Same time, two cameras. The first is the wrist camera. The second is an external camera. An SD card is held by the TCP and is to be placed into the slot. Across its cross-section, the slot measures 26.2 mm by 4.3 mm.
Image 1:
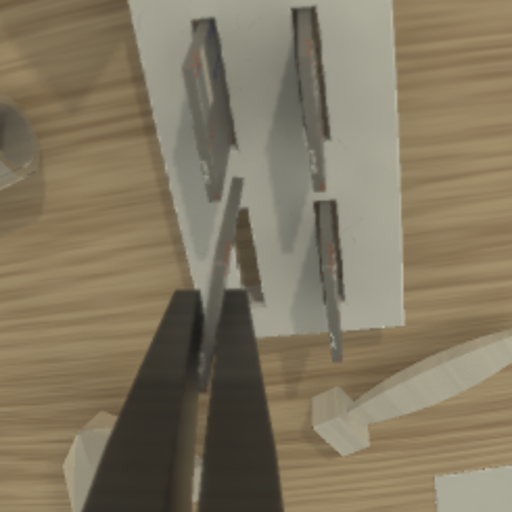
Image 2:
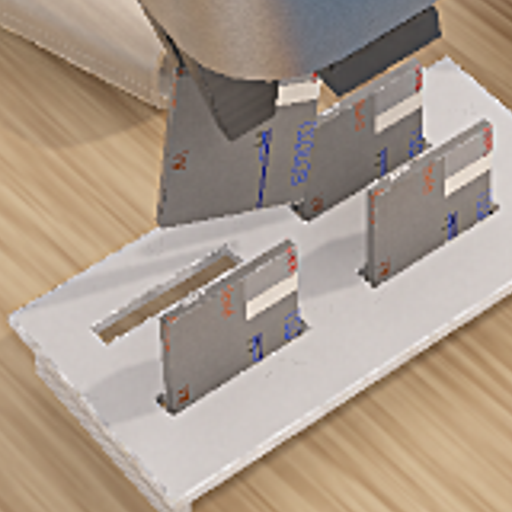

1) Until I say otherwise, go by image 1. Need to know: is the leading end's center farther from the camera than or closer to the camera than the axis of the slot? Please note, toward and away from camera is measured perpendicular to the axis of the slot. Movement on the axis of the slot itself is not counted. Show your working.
Image 1: leading end at (228, 235), slot at (246, 261)
Image 2: leading end at (229, 211), slot at (167, 293)
Let g be the gap along the axis, d the offset away from image 1's camera, and s the offset to the right in image 1
s ≈ -4.1 mm
In image 1 it looks -4.5 mm out along the axis: 0.61 g + 0.79 d + 0.02 s = -4.5
In image 2 it looks 11.7 mm out along the axis: 0.64 g - 0.24 d - 0.73 s = 11.7
Solving: g = 8.9 mm, d = -12.5 mm
=> closer
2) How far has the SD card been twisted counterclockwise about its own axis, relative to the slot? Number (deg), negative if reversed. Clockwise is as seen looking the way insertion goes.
-17
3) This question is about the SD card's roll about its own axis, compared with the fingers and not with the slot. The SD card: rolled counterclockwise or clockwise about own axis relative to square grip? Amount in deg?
clockwise, 12 degrees
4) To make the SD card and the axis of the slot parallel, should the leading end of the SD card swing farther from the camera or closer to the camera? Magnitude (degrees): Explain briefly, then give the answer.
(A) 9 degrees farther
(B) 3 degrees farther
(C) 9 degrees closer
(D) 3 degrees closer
Leading end at (228, 235)
30 mm back along its center line: (211, 325)
If it were straight, that would be at (213, 348)
The difference has a component of 21.1 px closer to the camera
At about 4.73 px/mm, that's 21.1 / 4.73 = 4.5 mm
Its back end leans asin(4.5 / 30) = 9° that way, so its leading end points farther from the camera
=> C
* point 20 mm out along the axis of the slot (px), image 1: (240, 327)
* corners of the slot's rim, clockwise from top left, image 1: (225, 210), (247, 208), (265, 308), (245, 310)
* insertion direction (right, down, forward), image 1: [-0.01, -0.61, 0.79]
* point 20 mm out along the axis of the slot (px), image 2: (160, 208)
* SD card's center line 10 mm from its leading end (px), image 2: (236, 165)
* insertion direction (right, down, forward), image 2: [0.01, 0.78, 0.63]
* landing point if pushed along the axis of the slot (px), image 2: (231, 249)
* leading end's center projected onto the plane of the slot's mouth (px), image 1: (232, 208)
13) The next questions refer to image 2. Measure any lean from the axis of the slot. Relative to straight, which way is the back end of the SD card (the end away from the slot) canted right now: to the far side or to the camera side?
Far side
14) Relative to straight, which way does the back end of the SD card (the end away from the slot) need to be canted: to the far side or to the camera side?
Camera side
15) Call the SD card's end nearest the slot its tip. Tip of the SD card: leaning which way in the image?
Left
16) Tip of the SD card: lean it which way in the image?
Right
